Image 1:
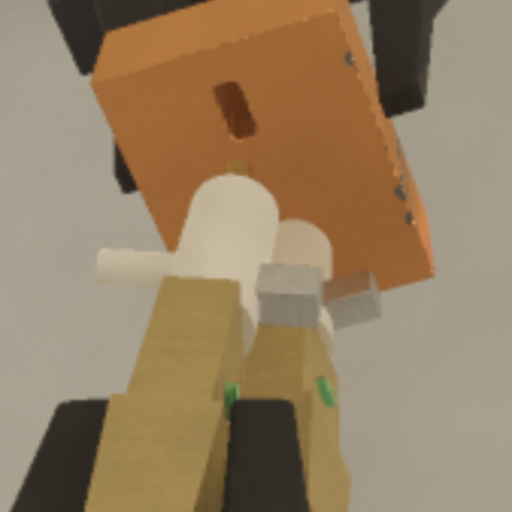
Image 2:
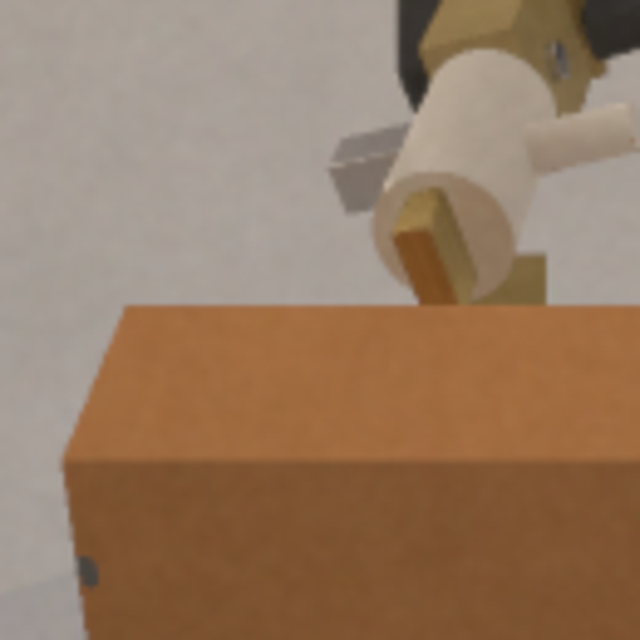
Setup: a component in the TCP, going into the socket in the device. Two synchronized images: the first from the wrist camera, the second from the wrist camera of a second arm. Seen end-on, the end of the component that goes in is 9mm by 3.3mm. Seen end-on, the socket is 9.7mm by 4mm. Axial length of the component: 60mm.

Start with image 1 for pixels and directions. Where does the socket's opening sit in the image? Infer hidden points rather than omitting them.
(235, 111)
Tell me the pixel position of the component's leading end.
(242, 187)
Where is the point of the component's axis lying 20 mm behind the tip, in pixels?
(215, 290)
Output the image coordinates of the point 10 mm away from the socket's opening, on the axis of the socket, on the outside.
(231, 149)
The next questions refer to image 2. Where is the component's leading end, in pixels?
(427, 277)
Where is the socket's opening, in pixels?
(428, 442)
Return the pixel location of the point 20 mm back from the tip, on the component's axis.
(478, 146)
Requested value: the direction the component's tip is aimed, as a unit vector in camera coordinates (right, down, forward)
[-0.11, 0.39, -0.91]
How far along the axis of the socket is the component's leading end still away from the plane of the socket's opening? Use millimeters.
20.1 mm
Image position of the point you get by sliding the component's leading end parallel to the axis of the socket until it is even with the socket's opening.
(397, 443)
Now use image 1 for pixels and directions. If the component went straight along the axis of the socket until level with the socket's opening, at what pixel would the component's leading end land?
(249, 108)
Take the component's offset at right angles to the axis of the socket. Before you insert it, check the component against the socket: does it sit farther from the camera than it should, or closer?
Closer
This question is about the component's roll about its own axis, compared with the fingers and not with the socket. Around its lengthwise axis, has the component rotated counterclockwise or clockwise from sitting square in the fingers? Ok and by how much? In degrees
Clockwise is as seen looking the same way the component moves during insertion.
0.3° counterclockwise
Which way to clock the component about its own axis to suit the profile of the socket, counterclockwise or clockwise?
counterclockwise
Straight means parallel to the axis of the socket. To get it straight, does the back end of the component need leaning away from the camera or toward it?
Toward the camera
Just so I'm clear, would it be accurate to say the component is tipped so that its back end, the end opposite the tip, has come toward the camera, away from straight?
No
